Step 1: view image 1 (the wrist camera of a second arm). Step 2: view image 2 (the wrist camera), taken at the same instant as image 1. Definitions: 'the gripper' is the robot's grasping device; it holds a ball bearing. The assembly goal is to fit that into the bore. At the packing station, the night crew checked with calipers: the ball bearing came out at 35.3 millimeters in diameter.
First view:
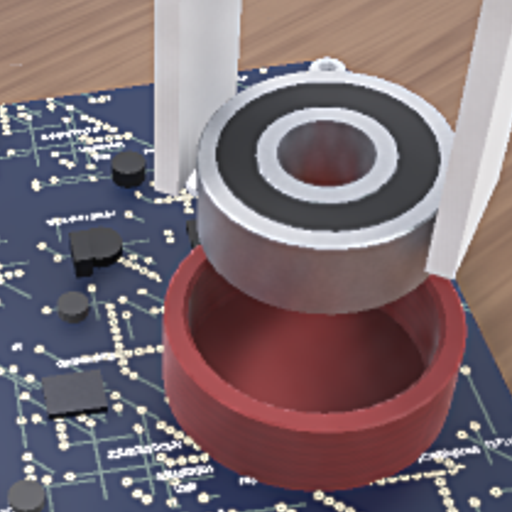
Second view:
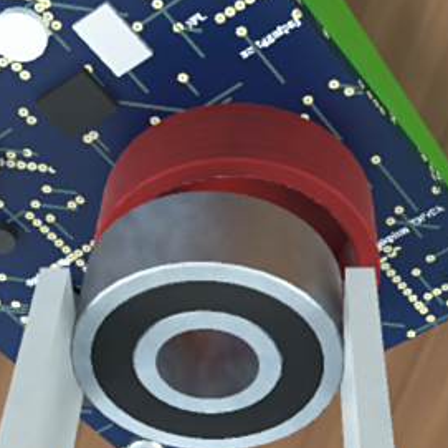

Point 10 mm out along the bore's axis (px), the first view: (318, 265)
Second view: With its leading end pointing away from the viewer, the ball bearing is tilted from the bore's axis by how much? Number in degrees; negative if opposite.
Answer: -2.5
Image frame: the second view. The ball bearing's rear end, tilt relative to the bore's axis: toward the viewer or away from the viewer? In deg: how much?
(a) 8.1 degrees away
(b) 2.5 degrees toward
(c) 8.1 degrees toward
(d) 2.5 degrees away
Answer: d
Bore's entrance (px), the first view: (312, 312)
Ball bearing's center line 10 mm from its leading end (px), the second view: (209, 344)
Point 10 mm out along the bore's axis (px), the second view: (233, 324)
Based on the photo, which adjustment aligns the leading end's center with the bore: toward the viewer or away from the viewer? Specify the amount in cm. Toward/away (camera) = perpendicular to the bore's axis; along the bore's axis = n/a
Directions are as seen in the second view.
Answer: Away, 0.73 cm
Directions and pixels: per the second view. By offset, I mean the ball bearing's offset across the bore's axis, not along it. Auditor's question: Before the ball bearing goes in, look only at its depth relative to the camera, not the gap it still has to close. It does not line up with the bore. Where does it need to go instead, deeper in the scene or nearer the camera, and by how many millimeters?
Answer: Deeper in the scene, 7.3 mm
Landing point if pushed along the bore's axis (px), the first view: (313, 273)
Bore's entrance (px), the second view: (235, 277)
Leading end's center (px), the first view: (320, 221)
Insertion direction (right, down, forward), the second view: [0.00, -0.57, 0.82]
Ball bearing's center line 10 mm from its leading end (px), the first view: (324, 171)
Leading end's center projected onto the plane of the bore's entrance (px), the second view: (217, 238)
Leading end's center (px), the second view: (213, 290)
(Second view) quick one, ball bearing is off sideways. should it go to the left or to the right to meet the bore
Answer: to the right
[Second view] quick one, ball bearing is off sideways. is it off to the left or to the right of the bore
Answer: to the left
